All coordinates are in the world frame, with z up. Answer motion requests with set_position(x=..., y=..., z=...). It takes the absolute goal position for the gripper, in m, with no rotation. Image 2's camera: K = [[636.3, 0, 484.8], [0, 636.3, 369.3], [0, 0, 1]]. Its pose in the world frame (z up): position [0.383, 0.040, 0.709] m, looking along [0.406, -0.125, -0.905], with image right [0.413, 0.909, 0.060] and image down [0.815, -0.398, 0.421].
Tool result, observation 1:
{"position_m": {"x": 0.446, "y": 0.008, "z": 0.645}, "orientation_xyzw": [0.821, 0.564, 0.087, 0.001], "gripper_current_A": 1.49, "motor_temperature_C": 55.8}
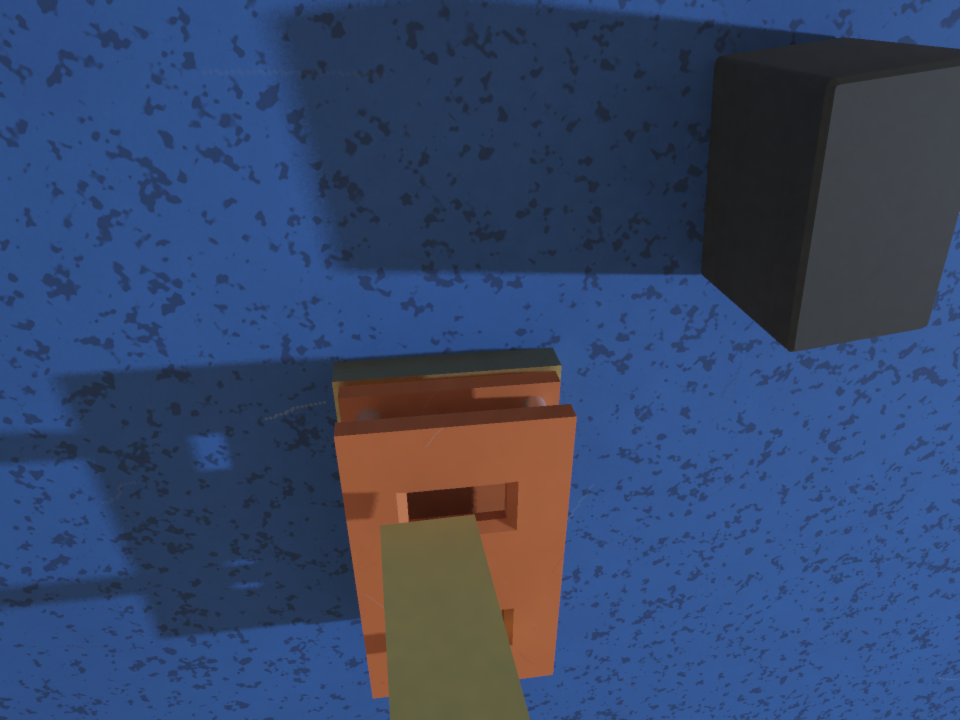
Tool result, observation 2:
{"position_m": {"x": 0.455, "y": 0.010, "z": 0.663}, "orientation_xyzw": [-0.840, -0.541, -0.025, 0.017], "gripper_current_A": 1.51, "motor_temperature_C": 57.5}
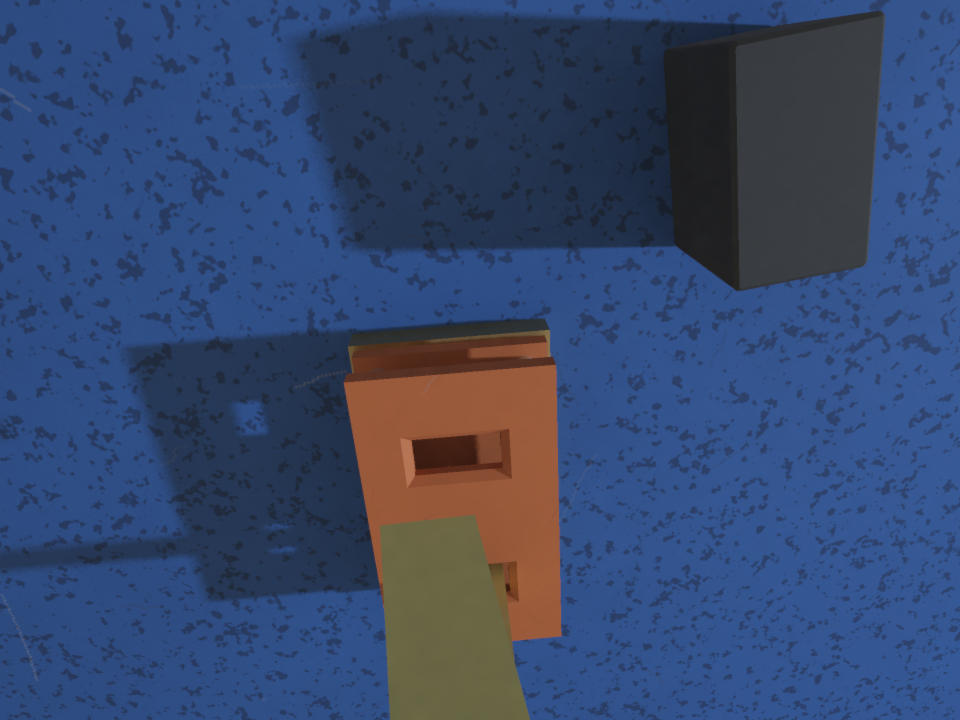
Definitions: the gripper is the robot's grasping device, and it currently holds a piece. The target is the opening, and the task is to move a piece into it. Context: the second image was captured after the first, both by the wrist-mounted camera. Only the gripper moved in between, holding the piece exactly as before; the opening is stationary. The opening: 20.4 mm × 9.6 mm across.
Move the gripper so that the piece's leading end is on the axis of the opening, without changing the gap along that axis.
set_position(x=0.458, y=0.015, z=0.663)
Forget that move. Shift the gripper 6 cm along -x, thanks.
set_position(x=0.395, y=0.010, z=0.663)
